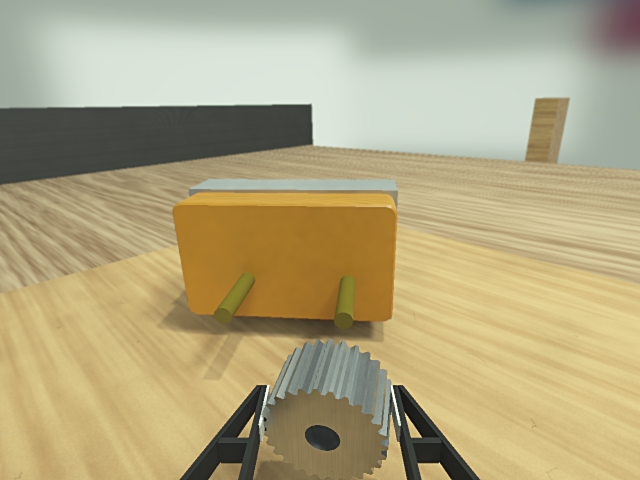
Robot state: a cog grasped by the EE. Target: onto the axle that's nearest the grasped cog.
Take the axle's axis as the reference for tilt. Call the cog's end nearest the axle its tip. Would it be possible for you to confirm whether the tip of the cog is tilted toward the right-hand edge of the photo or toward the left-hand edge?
It is tilted toward the right-hand edge.

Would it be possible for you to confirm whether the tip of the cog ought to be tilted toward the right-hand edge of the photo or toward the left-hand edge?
It ought to be tilted toward the left-hand edge.

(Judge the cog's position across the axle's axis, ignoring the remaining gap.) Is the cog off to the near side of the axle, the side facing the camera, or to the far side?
near

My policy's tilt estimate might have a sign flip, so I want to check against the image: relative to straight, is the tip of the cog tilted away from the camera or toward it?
The tip is tilted toward the camera.

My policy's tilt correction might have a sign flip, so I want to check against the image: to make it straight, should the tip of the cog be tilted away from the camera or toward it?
The tip should be tilted away from the camera.
